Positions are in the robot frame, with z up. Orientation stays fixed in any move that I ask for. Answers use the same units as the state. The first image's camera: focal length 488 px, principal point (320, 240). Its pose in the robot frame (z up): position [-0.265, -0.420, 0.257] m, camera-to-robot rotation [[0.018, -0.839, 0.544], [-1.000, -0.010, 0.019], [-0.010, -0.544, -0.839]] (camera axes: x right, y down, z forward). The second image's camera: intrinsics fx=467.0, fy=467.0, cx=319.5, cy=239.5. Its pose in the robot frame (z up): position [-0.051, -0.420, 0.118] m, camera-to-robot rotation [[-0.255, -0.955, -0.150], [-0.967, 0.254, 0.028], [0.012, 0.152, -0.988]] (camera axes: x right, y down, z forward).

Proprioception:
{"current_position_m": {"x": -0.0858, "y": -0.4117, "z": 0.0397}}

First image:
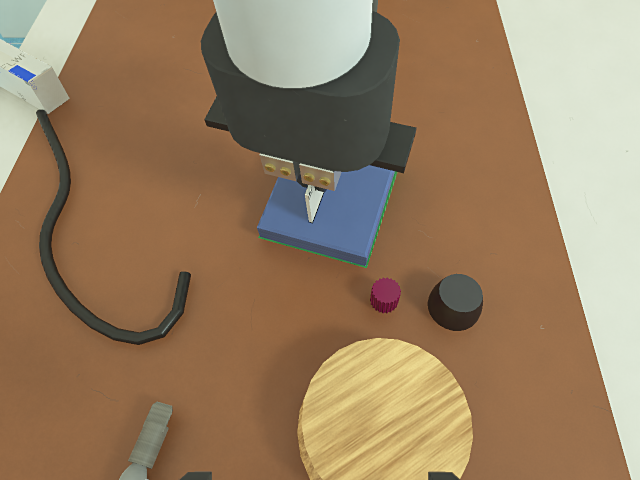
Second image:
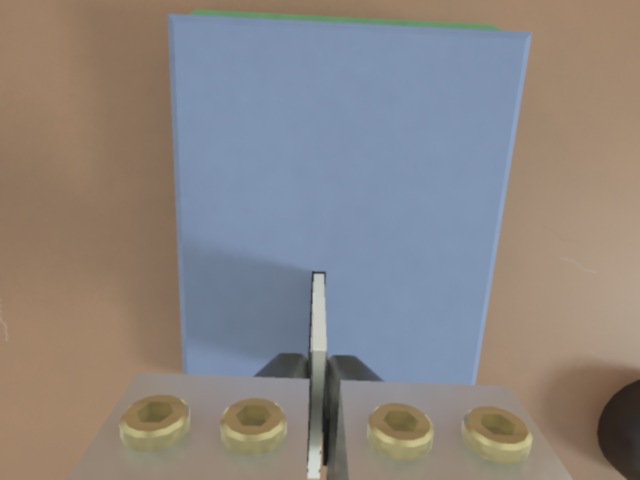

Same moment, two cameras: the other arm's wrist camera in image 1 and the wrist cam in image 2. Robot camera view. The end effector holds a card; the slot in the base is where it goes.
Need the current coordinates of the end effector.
{"x": -0.0858, "y": -0.4117, "z": 0.0397}

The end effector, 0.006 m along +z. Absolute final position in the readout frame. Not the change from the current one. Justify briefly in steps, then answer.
Now at {"x": -0.0858, "y": -0.4117, "z": 0.0397}
Move by {"x": 0.0000, "y": 0.0000, "z": 0.0060}
x: -0.0858 + 0.0000 = -0.0858
y: -0.4117 + 0.0000 = -0.4117
z: 0.0397 + 0.0060 = 0.0457
Final answer: {"x": -0.0858, "y": -0.4117, "z": 0.0457}

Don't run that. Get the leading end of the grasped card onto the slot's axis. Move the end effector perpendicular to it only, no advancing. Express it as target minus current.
{"x": 0.0000, "y": 0.0000, "z": 0.0000}
